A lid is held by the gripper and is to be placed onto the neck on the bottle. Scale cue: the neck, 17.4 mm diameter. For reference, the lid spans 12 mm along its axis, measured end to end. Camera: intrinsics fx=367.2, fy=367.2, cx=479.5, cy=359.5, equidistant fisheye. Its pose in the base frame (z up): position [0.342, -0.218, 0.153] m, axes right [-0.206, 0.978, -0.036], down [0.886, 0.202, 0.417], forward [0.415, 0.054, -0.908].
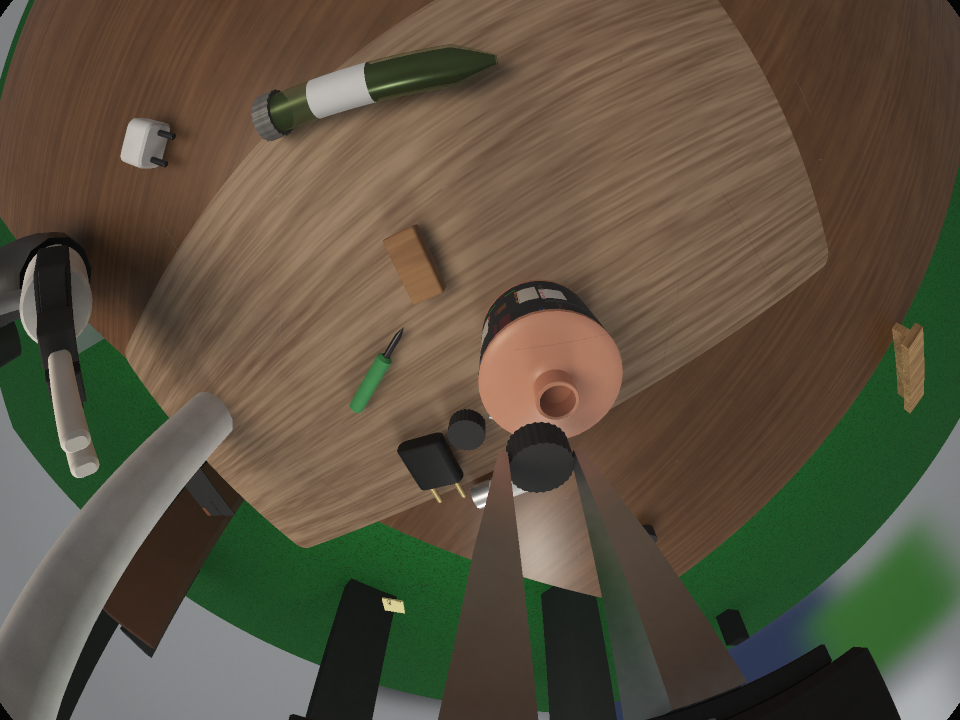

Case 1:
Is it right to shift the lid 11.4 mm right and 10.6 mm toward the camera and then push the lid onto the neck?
Yes. It's already straight, so go ahead.

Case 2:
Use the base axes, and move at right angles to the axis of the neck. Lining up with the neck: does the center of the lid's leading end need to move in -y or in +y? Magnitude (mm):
5.3 mm +y

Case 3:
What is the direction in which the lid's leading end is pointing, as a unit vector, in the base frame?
[0.01, -0.03, -1.00]

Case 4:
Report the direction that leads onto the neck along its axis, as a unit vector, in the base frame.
[0.00, 0.00, -1.00]

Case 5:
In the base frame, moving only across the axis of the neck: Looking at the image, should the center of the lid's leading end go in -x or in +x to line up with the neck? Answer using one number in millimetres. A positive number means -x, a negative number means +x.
14.6
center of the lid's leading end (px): [537, 447]
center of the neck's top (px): [557, 401]
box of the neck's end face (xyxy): [535, 381, 579, 420]
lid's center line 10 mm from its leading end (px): [540, 464]
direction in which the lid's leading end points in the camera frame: [0.00, -0.42, 0.91]
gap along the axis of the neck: 11.8 mm
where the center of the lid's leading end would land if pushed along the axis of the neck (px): [534, 429]
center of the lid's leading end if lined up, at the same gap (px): [562, 418]
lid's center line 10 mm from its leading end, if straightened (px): [539, 464]
